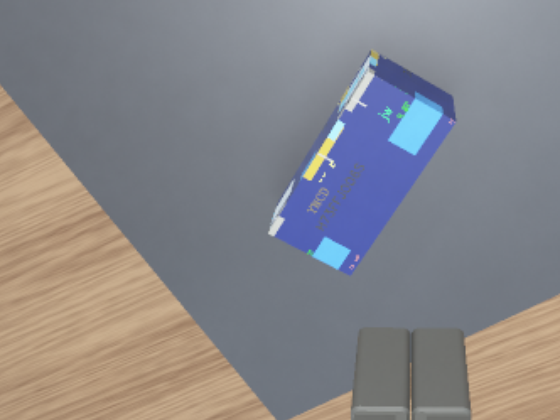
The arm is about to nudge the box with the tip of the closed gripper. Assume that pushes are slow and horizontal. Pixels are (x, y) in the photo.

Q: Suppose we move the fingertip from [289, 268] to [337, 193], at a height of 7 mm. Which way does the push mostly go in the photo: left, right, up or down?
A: up

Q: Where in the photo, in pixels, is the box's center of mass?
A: [360, 164]

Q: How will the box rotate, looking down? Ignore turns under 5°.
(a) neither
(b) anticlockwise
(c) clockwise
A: a
